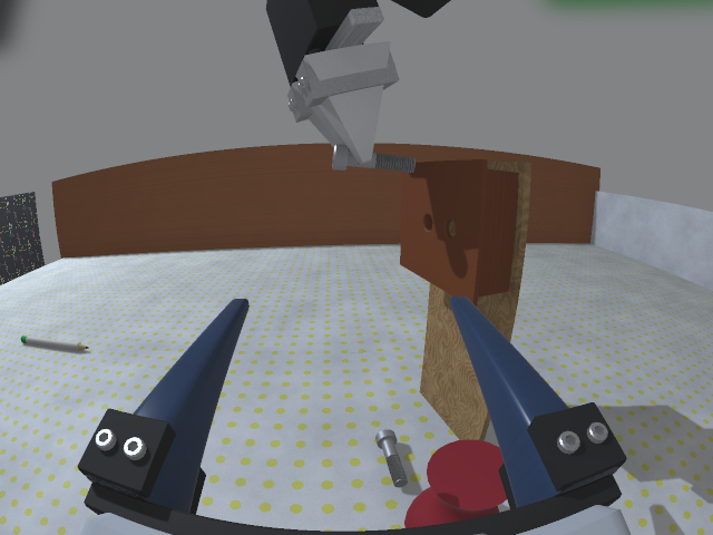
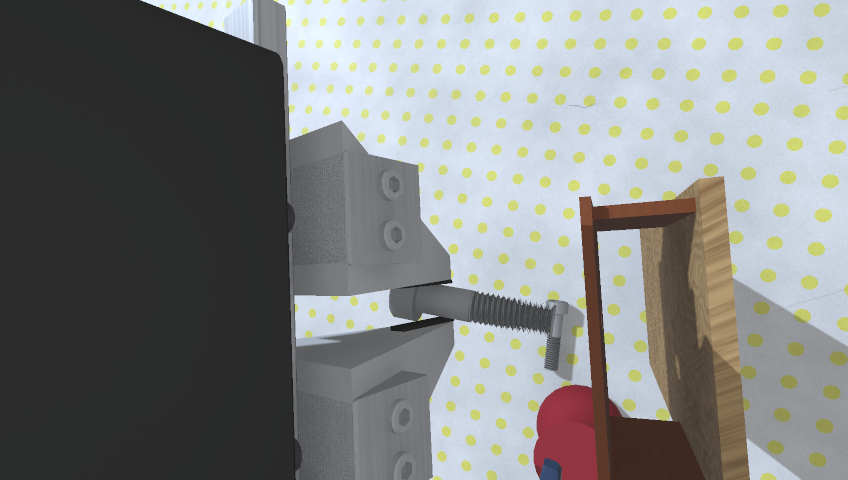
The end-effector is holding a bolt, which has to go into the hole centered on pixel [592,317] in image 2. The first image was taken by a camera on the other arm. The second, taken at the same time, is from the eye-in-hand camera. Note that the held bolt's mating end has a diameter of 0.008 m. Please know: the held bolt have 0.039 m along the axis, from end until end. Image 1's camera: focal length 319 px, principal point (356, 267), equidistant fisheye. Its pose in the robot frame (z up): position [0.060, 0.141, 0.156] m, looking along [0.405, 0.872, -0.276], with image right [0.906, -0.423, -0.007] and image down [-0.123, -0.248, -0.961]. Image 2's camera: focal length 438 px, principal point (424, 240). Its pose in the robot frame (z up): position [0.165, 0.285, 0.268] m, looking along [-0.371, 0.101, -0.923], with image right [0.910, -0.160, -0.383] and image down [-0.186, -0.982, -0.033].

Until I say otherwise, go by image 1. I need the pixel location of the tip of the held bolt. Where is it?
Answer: (413, 165)

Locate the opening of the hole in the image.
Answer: (427, 222)

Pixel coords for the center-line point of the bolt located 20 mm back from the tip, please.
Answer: (373, 160)

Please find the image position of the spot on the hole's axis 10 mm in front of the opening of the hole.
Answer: (410, 223)

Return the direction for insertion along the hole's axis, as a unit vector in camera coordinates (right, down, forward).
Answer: [0.95, -0.09, 0.30]

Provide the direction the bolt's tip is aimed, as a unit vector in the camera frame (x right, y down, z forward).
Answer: [0.99, 0.06, 0.13]

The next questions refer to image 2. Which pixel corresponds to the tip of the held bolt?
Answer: (554, 321)

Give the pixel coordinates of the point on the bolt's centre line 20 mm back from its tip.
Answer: (469, 305)

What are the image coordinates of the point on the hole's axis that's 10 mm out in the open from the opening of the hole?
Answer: (555, 317)

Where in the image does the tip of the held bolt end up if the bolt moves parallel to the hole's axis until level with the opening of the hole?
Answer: (587, 321)

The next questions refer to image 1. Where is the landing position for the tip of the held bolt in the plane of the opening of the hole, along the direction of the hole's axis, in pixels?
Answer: (426, 166)

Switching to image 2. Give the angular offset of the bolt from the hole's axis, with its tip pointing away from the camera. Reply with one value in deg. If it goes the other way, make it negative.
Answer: 7.2

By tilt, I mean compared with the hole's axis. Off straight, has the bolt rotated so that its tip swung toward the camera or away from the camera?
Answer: Away from the camera

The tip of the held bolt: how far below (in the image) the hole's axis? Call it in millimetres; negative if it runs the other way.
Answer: 1.0

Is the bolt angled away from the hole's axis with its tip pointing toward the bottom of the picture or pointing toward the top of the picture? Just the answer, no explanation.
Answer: down

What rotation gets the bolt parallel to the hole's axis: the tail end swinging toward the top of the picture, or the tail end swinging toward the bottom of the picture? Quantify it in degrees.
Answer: 10.5° down

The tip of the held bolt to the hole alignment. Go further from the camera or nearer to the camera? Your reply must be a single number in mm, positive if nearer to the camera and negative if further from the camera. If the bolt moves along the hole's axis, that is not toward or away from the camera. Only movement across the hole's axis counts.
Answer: -28.5

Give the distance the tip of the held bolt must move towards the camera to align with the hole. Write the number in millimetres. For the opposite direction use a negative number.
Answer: -28.5

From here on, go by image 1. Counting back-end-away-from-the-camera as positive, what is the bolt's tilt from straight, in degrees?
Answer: 11.1 degrees
